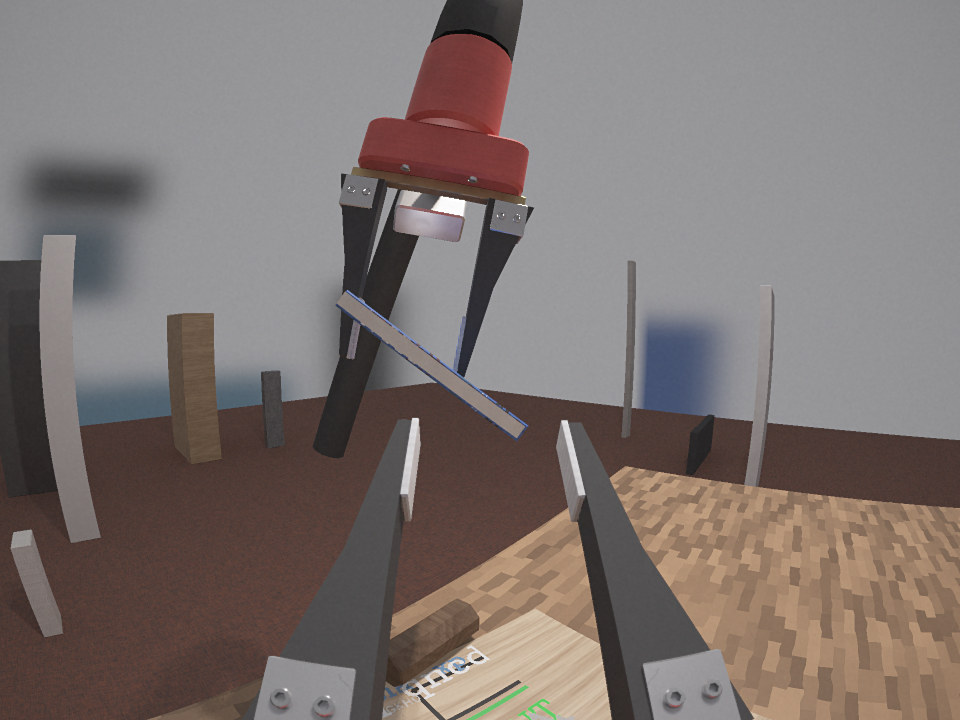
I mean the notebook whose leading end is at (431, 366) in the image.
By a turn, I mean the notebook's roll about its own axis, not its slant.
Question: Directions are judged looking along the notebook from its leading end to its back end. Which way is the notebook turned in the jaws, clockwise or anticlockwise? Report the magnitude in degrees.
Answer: Clockwise, 27 degrees

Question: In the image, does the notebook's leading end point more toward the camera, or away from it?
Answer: Toward

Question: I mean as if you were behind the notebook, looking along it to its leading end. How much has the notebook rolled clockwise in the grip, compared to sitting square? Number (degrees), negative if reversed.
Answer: -27

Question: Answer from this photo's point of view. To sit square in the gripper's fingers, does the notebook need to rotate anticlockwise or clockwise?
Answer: Anticlockwise
